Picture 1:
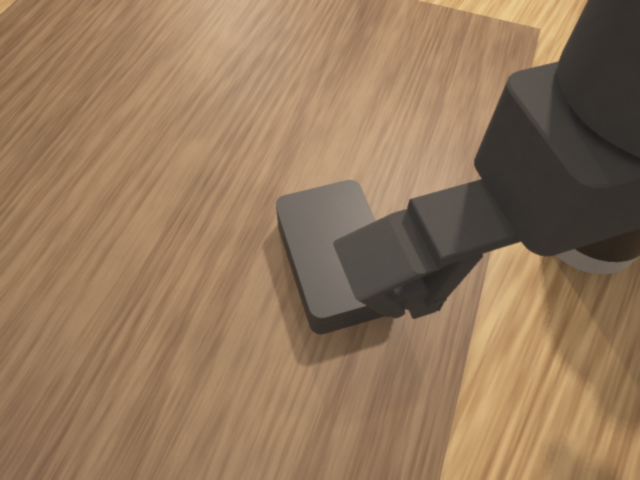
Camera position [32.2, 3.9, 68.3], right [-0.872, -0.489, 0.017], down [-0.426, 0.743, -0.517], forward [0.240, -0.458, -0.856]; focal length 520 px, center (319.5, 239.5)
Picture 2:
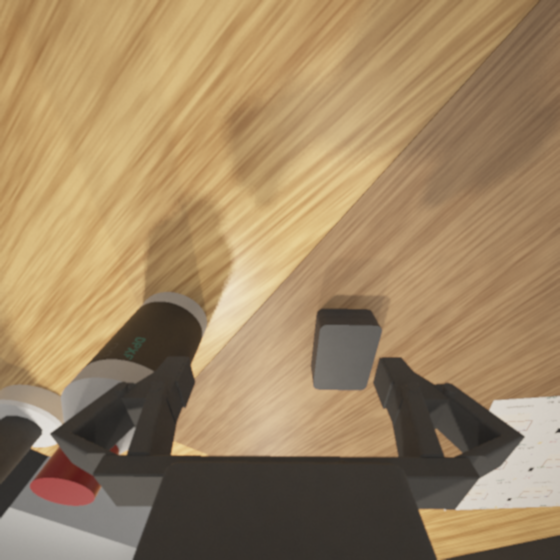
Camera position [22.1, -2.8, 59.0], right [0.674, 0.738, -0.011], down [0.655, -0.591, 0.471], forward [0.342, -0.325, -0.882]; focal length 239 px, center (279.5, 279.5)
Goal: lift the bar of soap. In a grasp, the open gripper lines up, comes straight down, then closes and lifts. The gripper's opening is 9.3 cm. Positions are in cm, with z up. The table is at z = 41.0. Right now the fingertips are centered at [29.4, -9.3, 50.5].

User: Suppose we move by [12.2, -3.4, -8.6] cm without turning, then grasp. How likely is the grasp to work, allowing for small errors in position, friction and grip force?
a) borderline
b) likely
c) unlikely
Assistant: a

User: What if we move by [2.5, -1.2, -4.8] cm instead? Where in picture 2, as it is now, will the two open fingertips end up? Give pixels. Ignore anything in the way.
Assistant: [231, 343] and [357, 343]

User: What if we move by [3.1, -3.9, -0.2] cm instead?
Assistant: [194, 424] and [346, 425]
